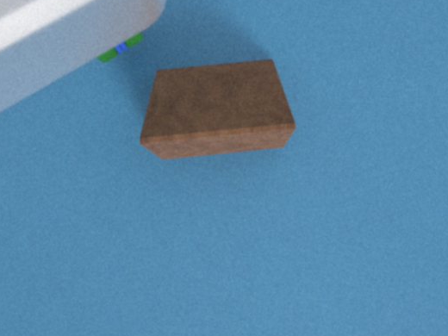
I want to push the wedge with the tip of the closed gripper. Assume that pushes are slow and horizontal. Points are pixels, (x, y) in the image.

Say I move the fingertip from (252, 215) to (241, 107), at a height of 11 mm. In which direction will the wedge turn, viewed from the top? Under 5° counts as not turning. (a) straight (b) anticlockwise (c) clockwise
b

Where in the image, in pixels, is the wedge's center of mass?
(218, 113)

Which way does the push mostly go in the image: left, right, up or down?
up
